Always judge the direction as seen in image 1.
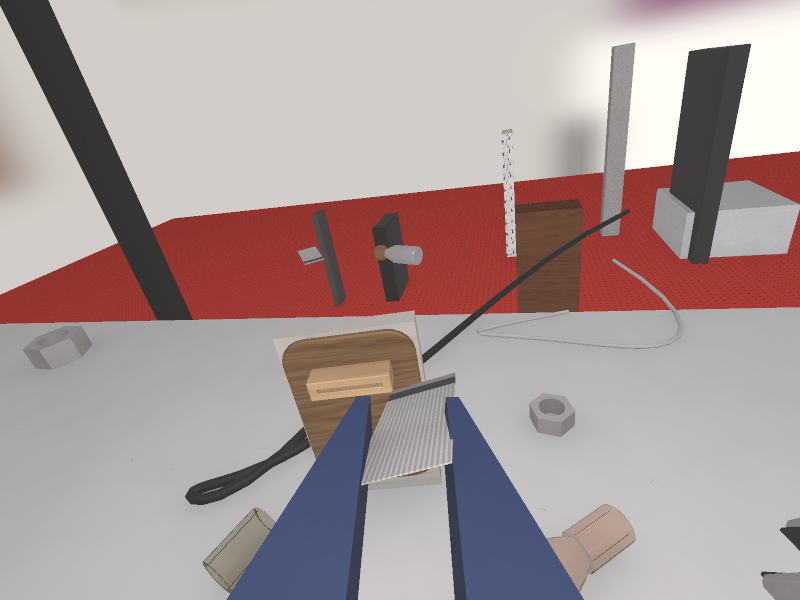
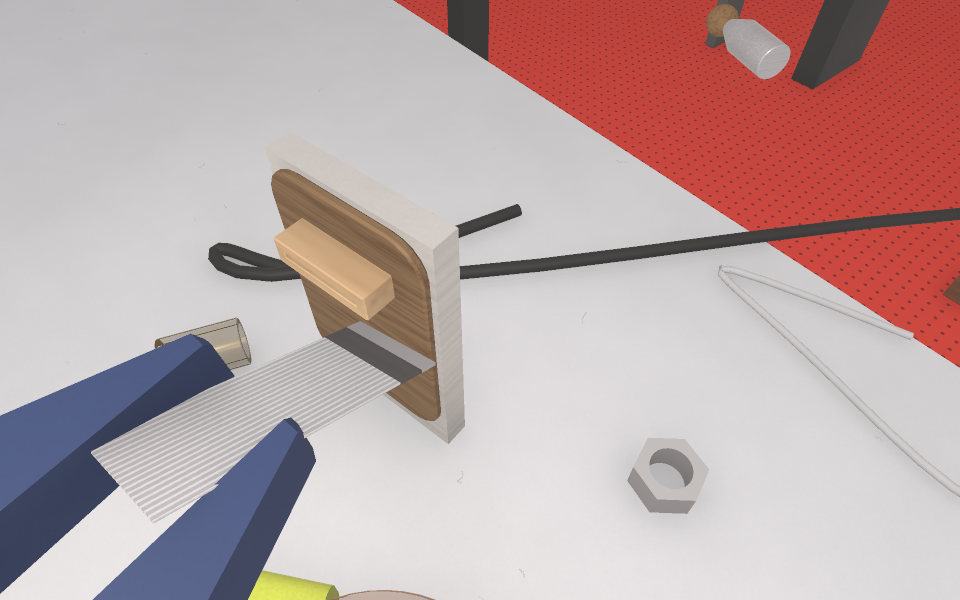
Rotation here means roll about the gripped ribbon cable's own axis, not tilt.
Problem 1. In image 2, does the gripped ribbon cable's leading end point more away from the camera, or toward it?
Away
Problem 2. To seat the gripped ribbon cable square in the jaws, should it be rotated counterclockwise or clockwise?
Clockwise
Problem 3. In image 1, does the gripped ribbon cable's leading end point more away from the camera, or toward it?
Away
